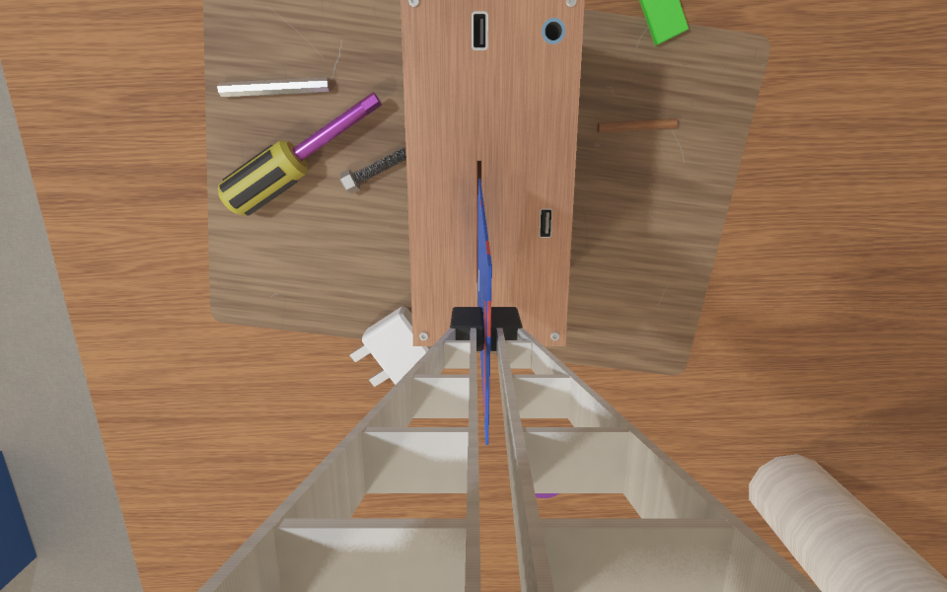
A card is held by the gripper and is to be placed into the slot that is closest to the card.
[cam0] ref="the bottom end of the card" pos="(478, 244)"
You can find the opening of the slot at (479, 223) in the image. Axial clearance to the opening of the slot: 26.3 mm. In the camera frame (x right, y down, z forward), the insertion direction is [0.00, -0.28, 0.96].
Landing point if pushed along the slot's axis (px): (478, 234)
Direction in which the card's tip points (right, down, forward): [-0.02, -0.45, 0.89]
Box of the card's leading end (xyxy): [477, 182, 480, 300]
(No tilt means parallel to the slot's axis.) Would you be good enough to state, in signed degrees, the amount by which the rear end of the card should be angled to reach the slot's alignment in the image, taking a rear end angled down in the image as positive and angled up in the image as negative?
-10°
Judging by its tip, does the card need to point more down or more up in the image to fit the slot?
down
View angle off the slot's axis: 8 degrees
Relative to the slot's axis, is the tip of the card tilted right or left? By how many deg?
1 degree left
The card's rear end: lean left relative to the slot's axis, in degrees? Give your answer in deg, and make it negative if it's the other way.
-1
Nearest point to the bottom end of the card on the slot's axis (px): (479, 232)
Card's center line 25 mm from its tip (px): (480, 268)
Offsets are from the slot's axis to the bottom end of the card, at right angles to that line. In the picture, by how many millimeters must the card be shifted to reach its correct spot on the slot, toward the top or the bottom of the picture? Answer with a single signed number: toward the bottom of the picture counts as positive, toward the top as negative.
-5.2 mm
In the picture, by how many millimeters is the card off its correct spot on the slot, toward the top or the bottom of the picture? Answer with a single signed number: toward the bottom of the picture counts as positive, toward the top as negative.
+5.2 mm
